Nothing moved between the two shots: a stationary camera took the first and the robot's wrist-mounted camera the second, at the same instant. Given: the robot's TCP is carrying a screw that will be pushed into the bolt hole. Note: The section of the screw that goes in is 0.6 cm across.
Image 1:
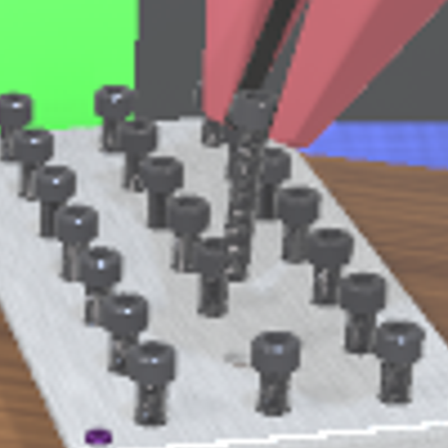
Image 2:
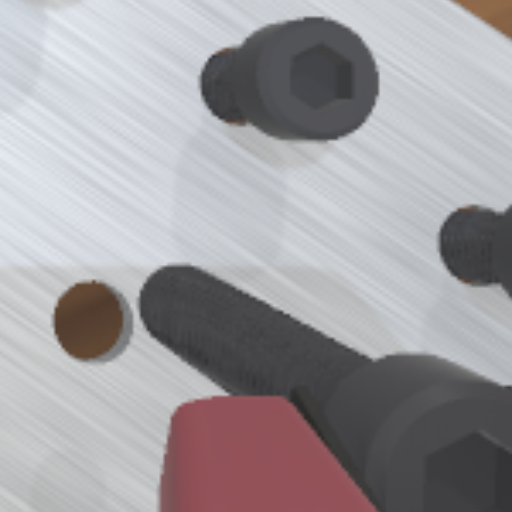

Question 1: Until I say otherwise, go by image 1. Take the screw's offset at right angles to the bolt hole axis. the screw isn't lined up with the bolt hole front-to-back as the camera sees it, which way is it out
forward, toward the camera
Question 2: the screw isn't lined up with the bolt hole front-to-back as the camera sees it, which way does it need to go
back, away from the camera
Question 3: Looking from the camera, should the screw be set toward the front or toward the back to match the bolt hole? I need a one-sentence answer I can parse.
It should be set toward the back.
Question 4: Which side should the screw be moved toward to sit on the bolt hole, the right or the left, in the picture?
right
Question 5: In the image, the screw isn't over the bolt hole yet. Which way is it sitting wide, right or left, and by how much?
Left, 2 mm
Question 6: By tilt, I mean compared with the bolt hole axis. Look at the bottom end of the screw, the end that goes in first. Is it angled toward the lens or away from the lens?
toward
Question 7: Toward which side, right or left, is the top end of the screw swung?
right
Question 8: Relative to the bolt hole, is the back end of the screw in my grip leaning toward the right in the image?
Yes
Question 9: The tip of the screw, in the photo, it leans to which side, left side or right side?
left
